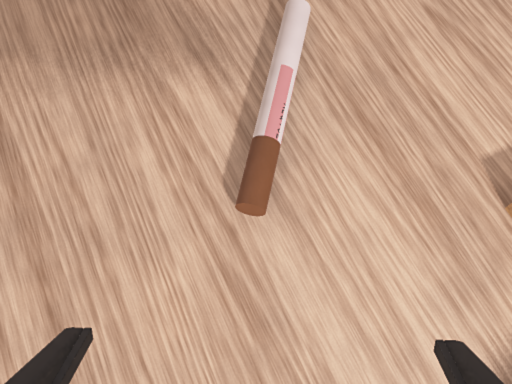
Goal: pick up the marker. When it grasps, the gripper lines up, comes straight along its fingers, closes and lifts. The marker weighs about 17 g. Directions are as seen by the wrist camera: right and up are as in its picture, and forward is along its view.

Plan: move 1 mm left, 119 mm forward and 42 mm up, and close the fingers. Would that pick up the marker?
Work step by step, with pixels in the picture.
Open fingertips: (169, 185) and (345, 189)
Their height above the table: 6 mm
Way in: clear.
The fingers overlap it by 16 mm from their tips.
Width at the pads: 17 mm
Once gripped, the pads press on it about 10° from head-on.
Weight: about 17 g
Center of mass: (276, 99)
The pads can hold that.
Answer: Yes

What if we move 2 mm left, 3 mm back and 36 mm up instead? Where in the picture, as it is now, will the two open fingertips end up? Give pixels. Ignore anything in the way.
(82, 203) and (432, 212)

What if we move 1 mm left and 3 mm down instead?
(89, 344) and (430, 356)
